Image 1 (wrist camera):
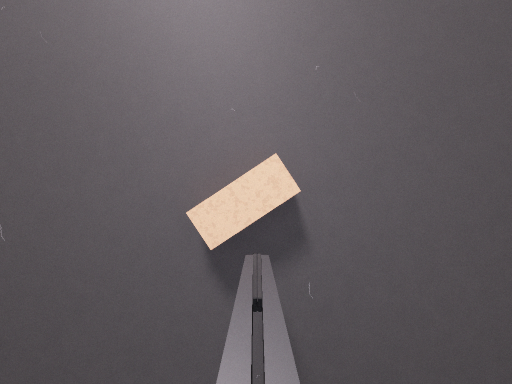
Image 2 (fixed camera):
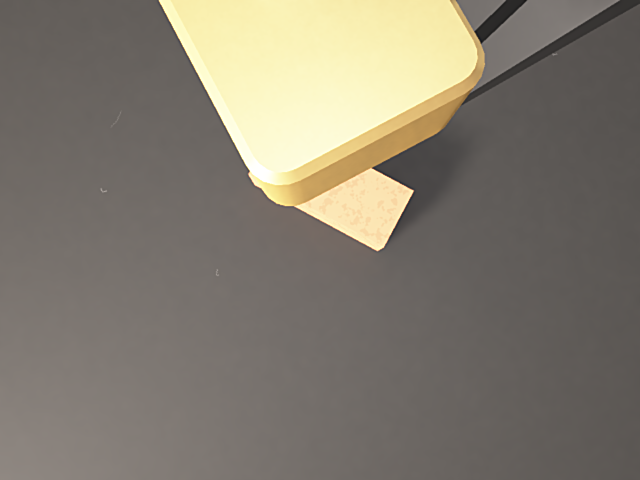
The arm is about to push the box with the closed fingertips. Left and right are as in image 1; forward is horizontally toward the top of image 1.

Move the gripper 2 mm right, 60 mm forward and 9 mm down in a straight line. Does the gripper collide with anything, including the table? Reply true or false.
true
